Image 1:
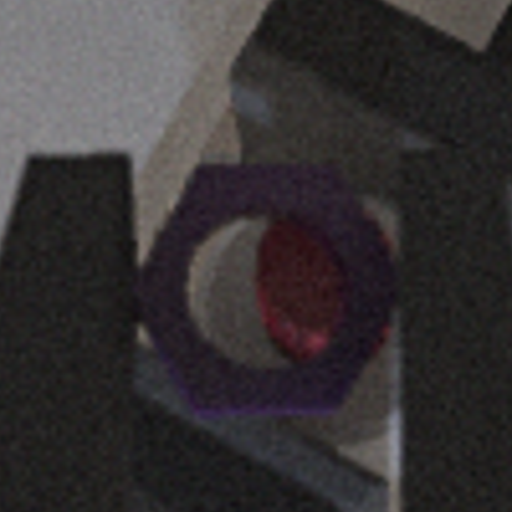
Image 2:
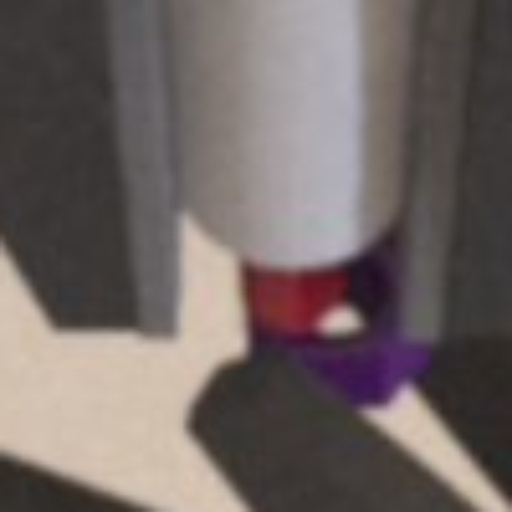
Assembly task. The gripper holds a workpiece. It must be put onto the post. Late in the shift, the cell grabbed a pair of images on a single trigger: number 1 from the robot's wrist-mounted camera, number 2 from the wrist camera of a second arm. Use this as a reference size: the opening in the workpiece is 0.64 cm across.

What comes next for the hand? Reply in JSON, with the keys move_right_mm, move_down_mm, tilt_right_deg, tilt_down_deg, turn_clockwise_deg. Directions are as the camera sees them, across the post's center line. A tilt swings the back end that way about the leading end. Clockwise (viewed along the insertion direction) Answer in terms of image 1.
{"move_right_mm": 2.6, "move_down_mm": -1.7, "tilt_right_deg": -6, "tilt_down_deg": -6, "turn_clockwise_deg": 0}
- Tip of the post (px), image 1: (324, 264)
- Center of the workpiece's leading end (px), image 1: (260, 297)
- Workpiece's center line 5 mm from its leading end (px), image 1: (269, 286)
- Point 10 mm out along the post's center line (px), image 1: (318, 212)
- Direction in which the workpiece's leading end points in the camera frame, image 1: [-0.08, 0.19, 0.98]
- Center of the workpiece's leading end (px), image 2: (337, 288)
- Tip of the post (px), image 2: (290, 292)
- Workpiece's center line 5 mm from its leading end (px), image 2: (339, 348)
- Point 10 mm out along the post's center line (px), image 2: (290, 390)
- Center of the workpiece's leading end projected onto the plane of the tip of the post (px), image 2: (337, 271)
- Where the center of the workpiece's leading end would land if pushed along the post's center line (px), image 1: (262, 304)

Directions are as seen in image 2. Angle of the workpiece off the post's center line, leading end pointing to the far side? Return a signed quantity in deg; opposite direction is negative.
8

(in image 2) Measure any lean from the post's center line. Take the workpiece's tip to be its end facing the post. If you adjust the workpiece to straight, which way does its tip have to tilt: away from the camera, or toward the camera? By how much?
Toward the camera, 8 degrees
